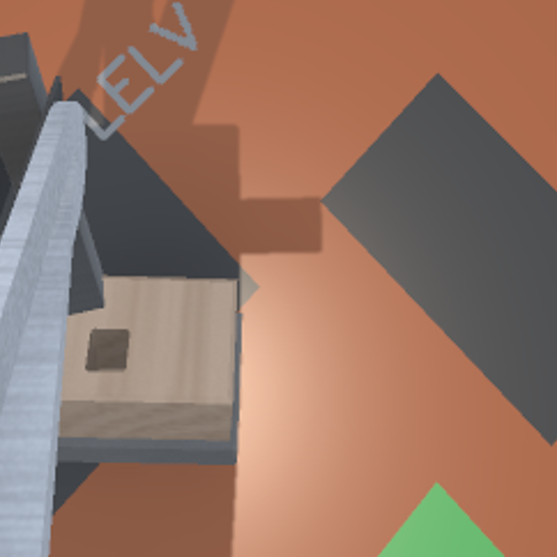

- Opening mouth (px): (108,350)
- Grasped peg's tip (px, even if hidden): (84,292)
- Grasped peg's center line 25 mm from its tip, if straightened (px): (74,235)
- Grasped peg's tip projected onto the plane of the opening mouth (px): (93,347)
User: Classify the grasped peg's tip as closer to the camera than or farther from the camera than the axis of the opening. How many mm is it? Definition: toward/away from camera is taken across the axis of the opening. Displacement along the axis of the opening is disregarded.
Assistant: 1.4 mm farther
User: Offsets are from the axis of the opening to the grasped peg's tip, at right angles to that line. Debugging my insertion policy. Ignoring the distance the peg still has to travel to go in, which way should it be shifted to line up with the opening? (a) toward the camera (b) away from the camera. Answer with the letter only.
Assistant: a
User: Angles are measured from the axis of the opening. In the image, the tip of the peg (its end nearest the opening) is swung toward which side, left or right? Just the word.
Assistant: right
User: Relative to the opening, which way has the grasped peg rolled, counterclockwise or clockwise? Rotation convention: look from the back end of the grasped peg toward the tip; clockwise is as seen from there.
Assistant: Counterclockwise
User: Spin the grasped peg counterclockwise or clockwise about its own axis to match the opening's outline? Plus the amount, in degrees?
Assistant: 12° clockwise
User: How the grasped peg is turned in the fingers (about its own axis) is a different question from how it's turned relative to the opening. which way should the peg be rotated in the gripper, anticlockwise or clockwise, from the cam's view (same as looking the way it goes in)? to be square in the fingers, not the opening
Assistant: clockwise
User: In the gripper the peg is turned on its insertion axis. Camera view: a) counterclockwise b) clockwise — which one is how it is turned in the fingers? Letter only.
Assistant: a
